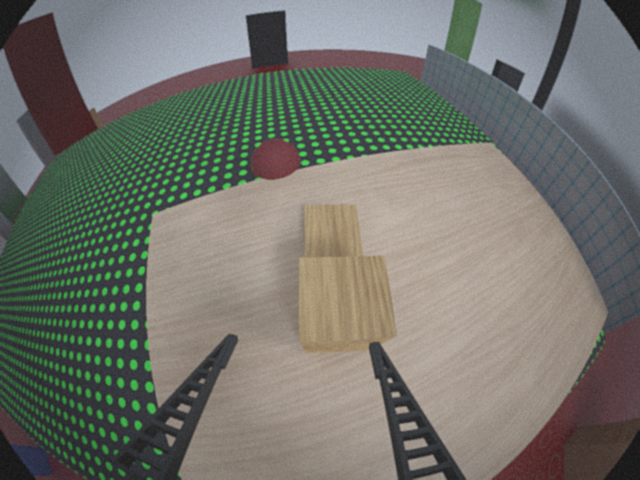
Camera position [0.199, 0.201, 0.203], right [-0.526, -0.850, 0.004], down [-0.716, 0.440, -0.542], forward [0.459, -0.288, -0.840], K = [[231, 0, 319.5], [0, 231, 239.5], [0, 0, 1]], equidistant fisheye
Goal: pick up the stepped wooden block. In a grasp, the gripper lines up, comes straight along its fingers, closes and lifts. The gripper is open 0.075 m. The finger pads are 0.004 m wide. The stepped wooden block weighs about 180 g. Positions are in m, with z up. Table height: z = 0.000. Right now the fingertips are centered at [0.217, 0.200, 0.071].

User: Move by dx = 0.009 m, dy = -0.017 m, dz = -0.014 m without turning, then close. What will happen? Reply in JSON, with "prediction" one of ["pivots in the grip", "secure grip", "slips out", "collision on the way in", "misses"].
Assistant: {"prediction": "collision on the way in"}
